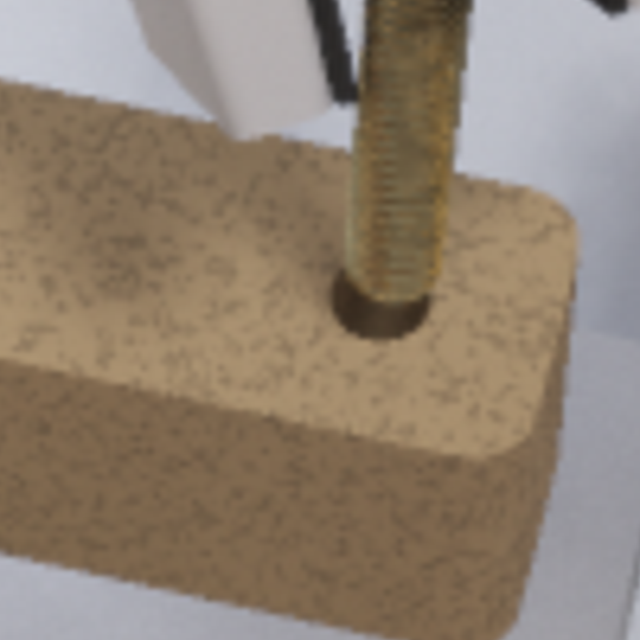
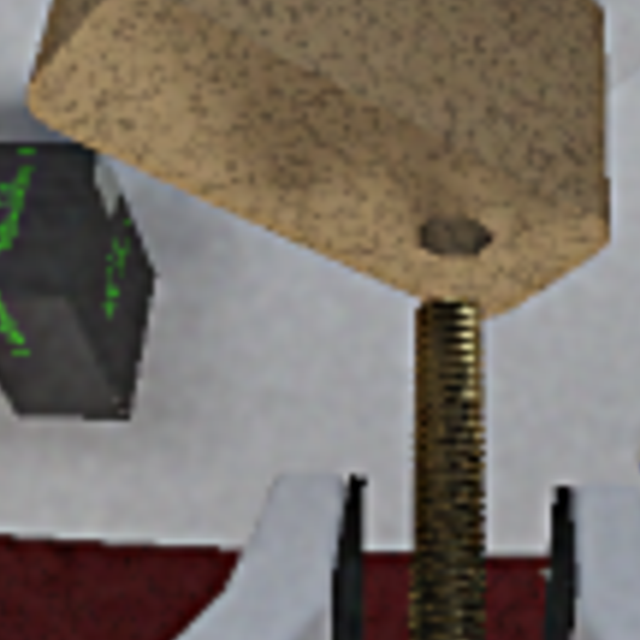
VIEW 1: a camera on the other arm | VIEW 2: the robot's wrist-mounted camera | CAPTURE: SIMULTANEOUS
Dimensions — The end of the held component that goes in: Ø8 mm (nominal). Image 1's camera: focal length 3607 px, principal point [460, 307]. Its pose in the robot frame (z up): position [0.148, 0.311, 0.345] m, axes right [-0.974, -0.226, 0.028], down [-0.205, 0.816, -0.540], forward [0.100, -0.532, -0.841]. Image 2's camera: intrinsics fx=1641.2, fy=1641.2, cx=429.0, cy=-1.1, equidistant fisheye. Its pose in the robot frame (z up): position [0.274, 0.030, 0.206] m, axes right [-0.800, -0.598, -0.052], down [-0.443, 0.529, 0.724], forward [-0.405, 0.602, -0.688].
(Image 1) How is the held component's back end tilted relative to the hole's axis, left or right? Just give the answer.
right
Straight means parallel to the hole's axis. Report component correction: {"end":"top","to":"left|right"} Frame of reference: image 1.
{"end":"top","to":"left"}
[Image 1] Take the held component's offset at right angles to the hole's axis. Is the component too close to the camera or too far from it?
Too close
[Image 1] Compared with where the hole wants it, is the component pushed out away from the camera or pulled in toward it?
Pulled in
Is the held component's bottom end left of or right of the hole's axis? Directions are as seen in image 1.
right
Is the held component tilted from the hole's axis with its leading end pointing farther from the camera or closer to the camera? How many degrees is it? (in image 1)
1° closer
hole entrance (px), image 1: [380, 297]
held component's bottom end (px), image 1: [393, 265]
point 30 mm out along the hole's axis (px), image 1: [384, 79]
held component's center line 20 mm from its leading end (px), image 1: [407, 115]
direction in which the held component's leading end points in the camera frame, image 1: [-0.07, 0.55, 0.83]
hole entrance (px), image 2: [453, 237]
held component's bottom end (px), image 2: [449, 312]
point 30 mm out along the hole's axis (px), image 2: [440, 470]
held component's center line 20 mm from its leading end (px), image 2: [448, 469]
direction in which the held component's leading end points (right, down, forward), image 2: [0.01, -0.73, 0.69]
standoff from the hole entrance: 8.5 mm
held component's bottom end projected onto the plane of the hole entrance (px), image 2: [452, 250]
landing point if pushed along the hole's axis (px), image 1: [392, 322]
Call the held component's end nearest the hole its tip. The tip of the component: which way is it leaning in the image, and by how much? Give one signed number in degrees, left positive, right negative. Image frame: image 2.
2°
